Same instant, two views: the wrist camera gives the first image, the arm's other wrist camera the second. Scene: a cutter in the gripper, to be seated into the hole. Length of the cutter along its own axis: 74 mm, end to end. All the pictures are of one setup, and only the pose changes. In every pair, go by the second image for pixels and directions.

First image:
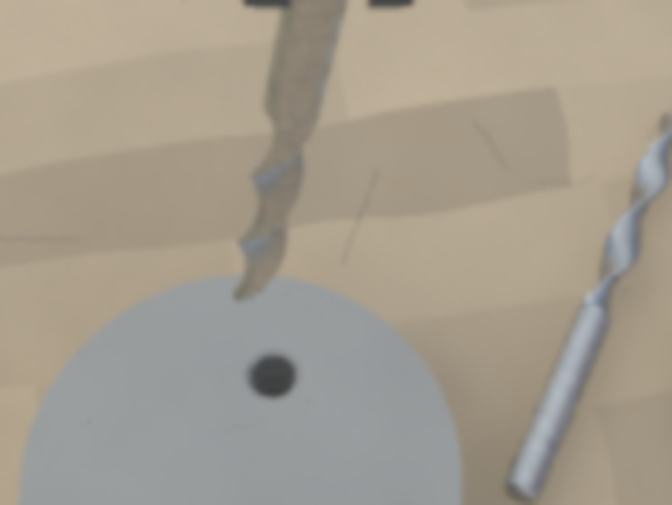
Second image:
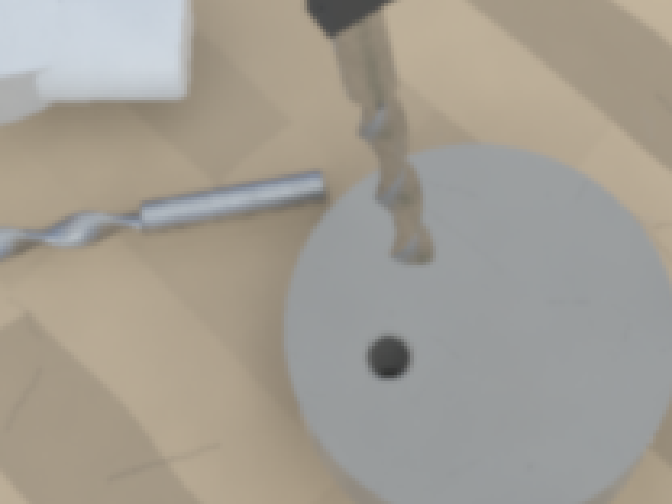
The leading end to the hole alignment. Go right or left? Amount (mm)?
4.5 mm left
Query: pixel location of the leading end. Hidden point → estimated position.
x=412, y=255
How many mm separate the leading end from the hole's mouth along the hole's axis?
38.4 mm

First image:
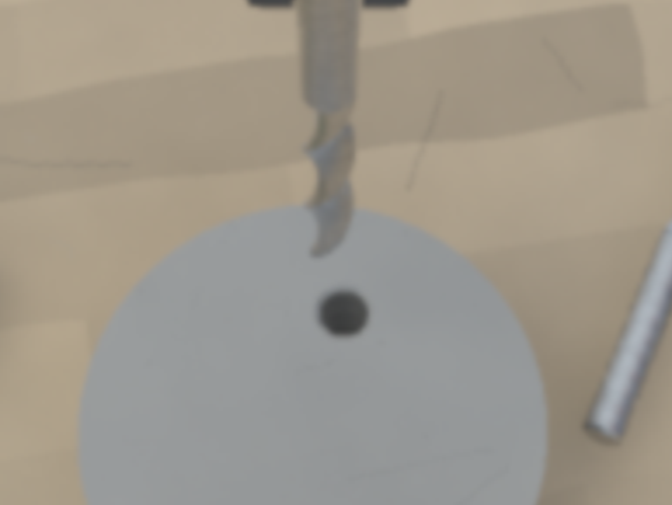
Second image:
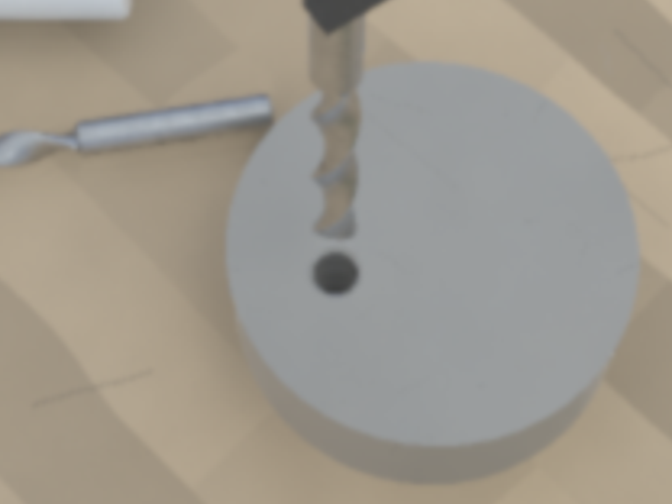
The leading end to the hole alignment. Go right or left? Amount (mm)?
0.1 mm right
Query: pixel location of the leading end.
x=333, y=230
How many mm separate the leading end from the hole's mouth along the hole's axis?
20.3 mm

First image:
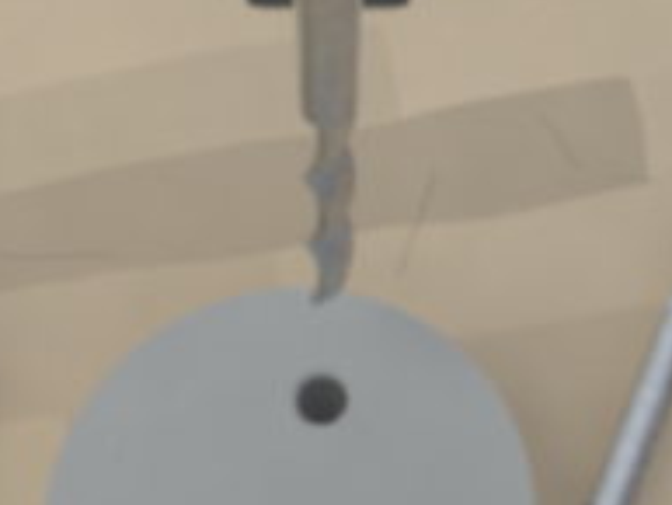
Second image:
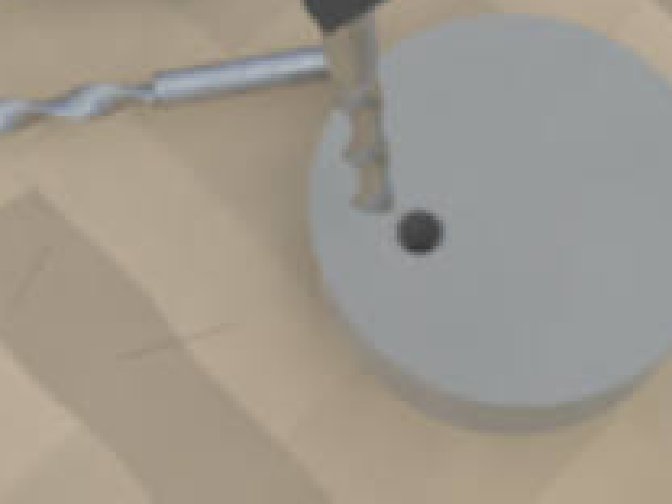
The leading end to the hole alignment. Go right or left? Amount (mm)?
6.7 mm right
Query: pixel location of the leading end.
x=372, y=204
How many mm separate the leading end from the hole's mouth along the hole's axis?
17.9 mm

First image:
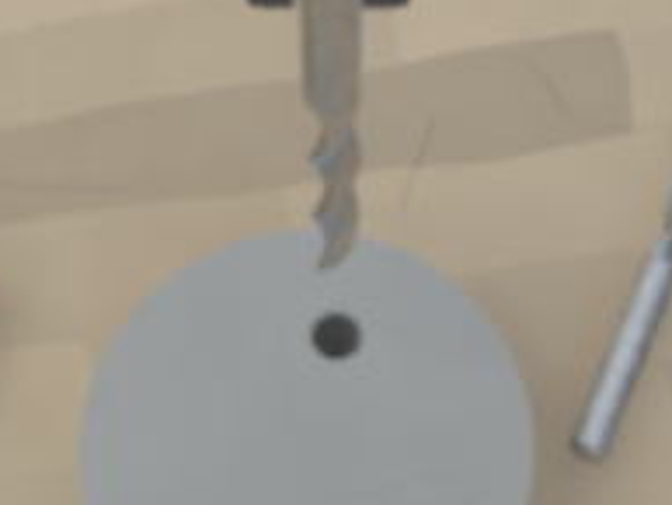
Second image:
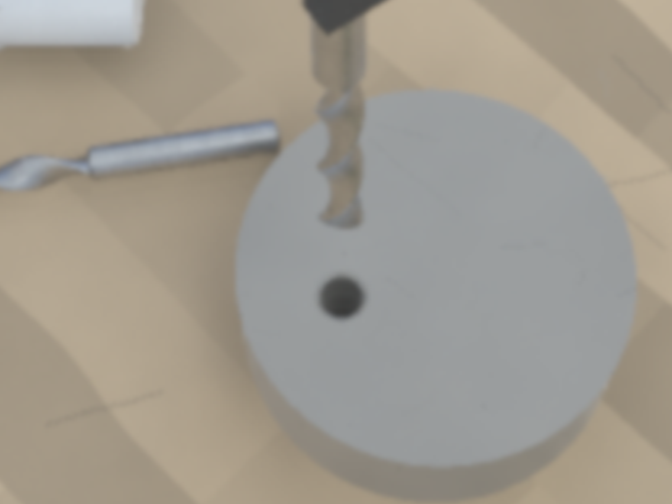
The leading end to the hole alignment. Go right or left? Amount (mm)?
0.0 mm
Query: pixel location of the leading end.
x=340, y=219
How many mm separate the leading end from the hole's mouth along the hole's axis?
28.2 mm

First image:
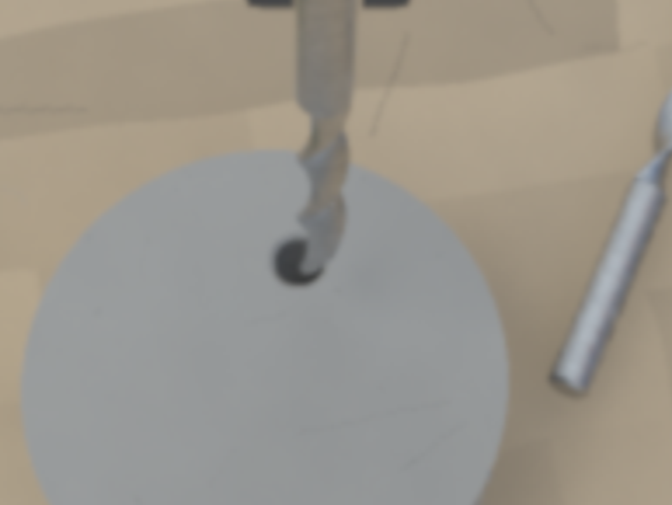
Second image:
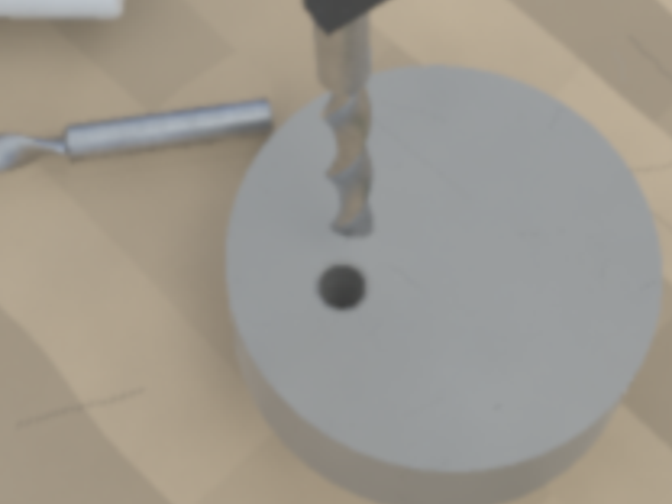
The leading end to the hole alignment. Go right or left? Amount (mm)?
0.9 mm left
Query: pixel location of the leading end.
x=351, y=228
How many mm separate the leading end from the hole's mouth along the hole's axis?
9.6 mm
